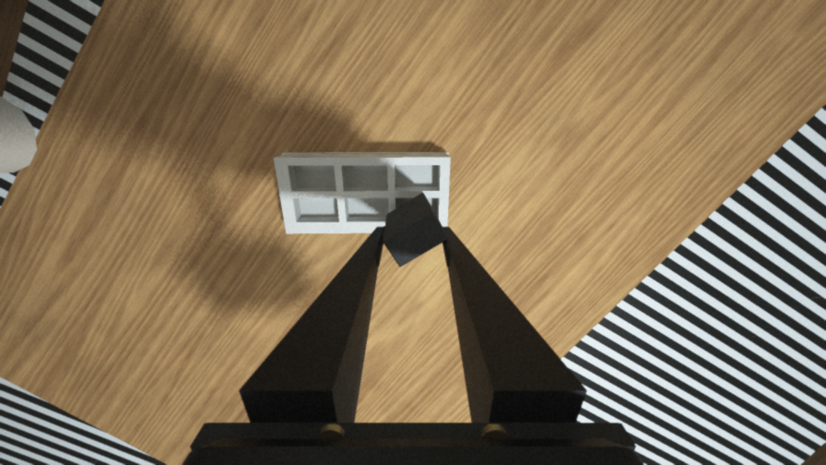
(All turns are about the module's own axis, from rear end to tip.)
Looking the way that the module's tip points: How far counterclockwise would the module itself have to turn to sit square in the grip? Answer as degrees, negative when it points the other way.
-31
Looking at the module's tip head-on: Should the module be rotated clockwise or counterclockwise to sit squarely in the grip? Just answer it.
counterclockwise
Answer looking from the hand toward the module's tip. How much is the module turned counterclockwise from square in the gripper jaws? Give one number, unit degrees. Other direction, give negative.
31
